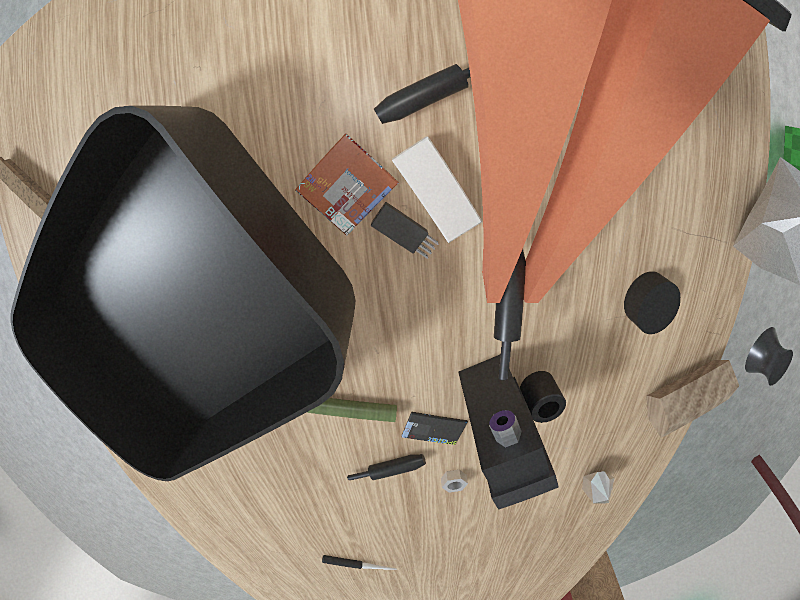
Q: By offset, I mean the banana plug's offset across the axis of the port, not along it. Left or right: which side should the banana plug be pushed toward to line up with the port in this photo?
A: left

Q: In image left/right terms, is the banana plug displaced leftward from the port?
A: No

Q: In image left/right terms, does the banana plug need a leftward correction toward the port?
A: Yes

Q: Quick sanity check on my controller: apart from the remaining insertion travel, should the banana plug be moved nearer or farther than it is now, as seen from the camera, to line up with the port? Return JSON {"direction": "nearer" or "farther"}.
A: {"direction": "nearer"}

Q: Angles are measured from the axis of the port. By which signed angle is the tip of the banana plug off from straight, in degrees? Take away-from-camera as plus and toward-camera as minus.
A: -15.5°

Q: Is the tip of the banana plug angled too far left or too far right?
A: Too far left

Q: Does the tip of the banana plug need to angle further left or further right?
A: Further right
